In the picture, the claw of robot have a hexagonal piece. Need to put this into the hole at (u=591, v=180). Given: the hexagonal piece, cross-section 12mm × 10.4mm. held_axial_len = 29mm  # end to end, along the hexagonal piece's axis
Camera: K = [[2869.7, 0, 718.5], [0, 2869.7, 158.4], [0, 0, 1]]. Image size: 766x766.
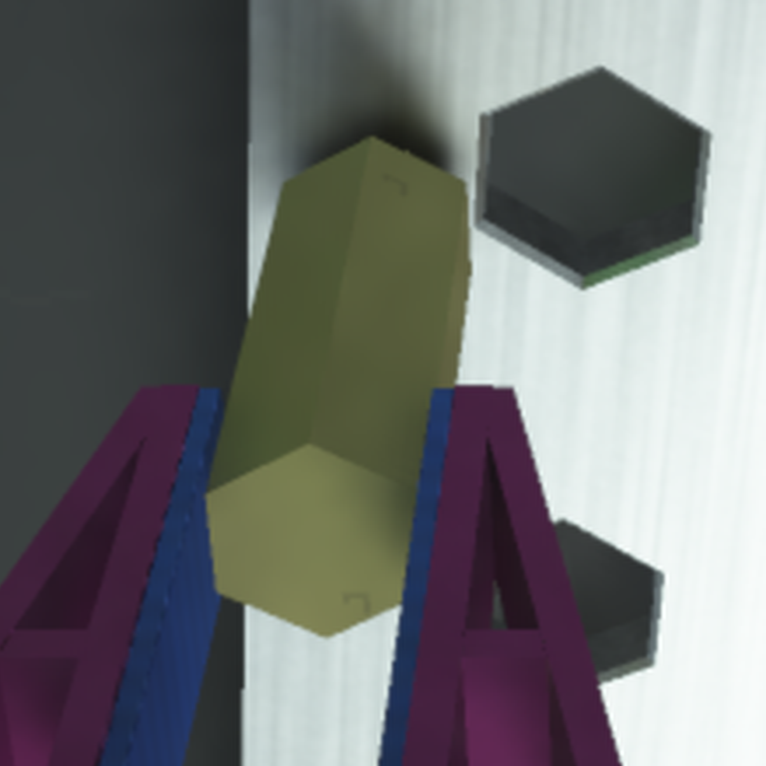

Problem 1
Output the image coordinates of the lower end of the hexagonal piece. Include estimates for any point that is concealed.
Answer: (378, 227)

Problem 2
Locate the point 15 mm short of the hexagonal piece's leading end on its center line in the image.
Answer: (349, 380)

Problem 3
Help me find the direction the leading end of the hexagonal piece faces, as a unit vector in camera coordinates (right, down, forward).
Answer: [0.00, -0.52, 0.86]

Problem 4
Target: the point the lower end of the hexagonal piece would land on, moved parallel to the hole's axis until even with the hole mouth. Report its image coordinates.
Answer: (380, 212)

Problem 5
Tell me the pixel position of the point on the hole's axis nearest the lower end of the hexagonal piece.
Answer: (590, 194)

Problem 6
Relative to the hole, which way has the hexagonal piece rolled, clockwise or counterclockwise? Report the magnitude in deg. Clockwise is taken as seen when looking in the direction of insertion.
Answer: 5° counterclockwise

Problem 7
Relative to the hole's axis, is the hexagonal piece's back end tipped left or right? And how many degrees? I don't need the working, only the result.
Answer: 0°

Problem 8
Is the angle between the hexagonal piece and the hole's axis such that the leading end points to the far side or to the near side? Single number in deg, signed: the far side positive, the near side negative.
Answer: 0

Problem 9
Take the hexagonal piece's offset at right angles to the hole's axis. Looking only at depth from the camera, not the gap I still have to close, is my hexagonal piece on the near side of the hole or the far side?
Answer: It's on the far side.

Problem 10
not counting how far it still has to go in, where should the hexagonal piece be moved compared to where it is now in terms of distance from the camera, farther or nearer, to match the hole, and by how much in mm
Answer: nearer, 4 mm
